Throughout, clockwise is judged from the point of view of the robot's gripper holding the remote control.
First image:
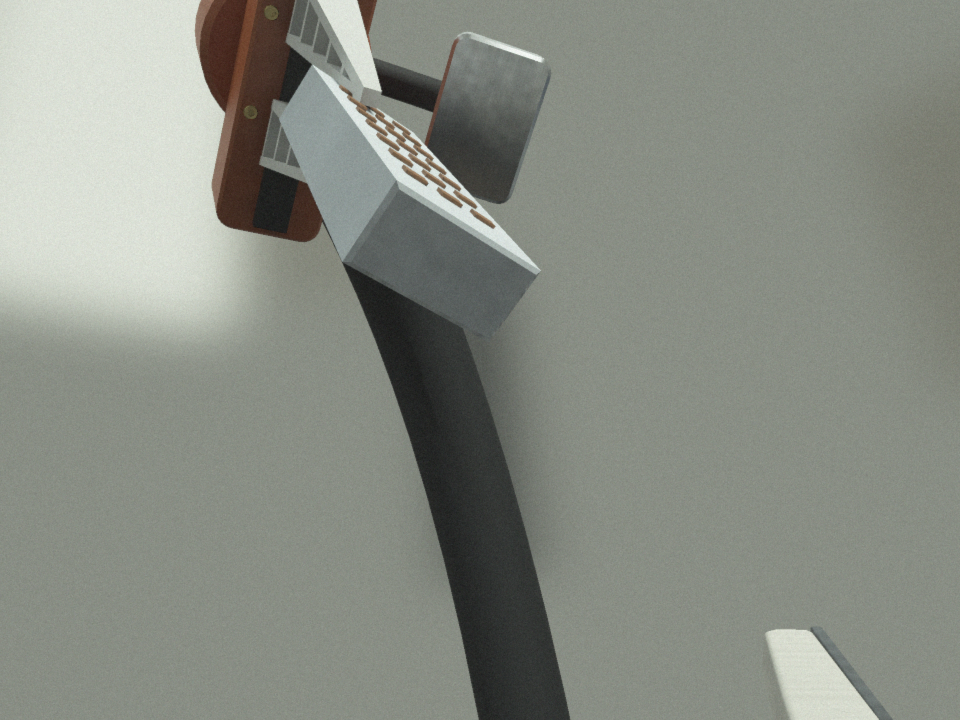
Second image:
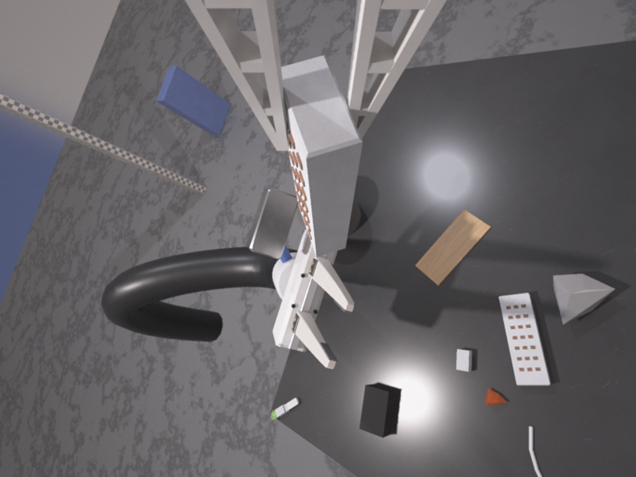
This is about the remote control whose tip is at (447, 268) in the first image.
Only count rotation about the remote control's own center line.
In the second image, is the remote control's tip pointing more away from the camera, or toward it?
Away

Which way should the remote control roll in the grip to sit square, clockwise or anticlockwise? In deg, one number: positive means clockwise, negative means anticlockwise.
+18
